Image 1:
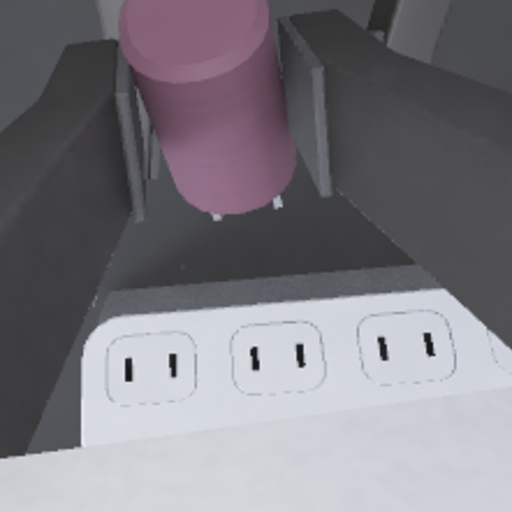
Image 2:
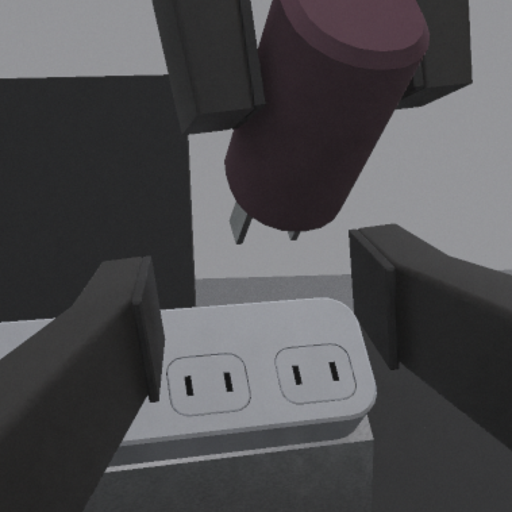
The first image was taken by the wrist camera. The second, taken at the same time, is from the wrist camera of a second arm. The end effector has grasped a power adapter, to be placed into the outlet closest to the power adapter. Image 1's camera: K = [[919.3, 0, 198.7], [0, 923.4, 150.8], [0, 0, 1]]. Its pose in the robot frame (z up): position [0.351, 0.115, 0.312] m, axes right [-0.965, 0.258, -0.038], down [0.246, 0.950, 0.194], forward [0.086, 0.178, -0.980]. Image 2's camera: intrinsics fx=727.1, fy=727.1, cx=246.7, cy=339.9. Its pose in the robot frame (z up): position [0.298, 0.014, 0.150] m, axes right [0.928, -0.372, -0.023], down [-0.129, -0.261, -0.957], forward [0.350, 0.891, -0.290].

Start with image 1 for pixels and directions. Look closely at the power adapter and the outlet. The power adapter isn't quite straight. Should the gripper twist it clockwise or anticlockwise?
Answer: clockwise

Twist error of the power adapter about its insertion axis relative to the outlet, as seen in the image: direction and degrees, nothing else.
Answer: counterclockwise 4°

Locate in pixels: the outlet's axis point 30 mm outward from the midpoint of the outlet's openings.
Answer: [273, 311]

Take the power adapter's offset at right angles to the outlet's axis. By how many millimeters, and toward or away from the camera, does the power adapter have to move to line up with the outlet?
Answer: 1.2 mm toward the camera.

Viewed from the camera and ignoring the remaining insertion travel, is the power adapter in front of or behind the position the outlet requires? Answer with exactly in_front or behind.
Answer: behind

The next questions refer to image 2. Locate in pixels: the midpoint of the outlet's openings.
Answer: [208, 383]

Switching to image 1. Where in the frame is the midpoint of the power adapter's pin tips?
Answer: [246, 201]

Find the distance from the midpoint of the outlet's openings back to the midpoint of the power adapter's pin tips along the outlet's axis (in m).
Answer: 0.0820

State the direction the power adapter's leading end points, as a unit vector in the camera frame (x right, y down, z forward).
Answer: [0.19, 0.55, 0.81]

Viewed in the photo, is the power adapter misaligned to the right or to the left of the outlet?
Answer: Left

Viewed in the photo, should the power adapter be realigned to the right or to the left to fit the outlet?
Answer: Right

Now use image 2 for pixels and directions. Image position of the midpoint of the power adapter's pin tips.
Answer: [262, 231]

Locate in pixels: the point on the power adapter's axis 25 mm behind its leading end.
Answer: [295, 152]

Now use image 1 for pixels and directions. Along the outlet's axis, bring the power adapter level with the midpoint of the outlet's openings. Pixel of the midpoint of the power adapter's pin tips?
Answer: [263, 354]

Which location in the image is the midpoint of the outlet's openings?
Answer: [277, 357]

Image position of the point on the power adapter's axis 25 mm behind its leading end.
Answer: [226, 132]

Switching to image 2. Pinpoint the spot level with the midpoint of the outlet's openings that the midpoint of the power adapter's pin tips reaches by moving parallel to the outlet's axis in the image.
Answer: [221, 386]

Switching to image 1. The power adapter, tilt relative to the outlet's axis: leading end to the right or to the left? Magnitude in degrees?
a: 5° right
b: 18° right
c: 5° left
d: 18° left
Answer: a

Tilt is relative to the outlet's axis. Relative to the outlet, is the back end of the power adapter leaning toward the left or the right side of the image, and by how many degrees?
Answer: Toward the left side, 5 degrees

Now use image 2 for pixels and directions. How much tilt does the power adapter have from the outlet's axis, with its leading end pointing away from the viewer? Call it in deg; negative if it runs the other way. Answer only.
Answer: -2

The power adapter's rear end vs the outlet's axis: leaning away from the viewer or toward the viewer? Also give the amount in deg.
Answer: 2° away
